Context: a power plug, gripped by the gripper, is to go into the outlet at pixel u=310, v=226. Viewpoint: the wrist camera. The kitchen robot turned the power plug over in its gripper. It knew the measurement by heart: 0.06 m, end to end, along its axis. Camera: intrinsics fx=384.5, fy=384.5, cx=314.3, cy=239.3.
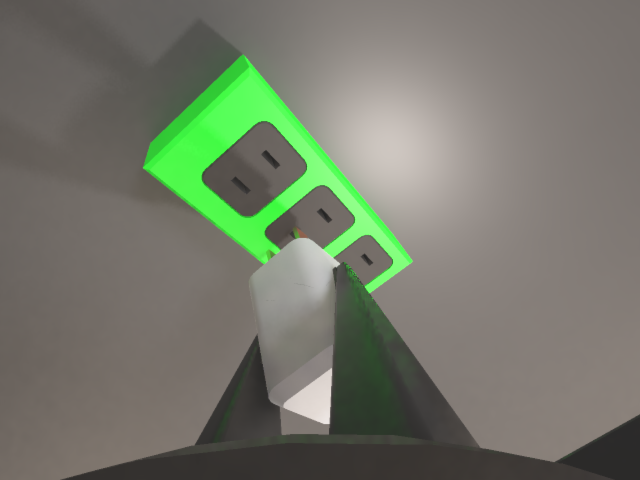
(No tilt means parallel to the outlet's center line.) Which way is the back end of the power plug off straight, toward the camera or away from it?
Away from the camera, by 2°.
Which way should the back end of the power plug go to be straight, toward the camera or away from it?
Toward the camera, by 2°.
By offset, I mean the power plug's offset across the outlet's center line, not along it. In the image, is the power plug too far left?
Yes
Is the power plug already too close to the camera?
No
